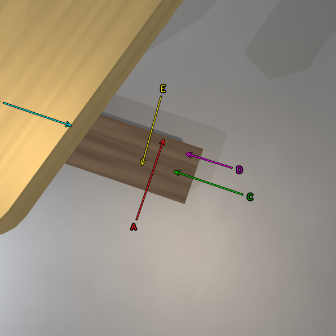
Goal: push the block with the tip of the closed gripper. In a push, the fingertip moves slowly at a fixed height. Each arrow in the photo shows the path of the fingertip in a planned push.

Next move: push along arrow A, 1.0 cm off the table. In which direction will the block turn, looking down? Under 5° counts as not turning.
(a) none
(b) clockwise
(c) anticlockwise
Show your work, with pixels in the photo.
The push goes from (136, 219) to (163, 139).
In the photo, it goes mostly up.
The center of mass is at (120, 152).
The push's line passes right of the center of mass.
Pushing up, right of the center of mass, turns it counterclockwise.
Answer: c
